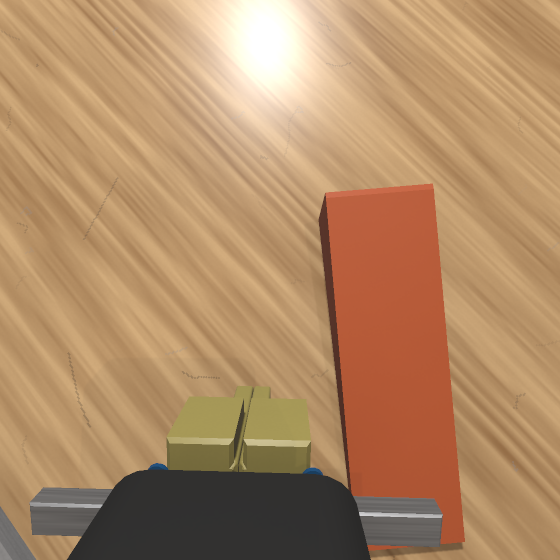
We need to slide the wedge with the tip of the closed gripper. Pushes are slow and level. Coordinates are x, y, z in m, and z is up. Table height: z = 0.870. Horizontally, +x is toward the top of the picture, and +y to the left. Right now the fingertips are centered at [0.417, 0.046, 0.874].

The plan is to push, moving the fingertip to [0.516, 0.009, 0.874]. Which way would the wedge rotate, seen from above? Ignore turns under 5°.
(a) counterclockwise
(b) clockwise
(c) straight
b
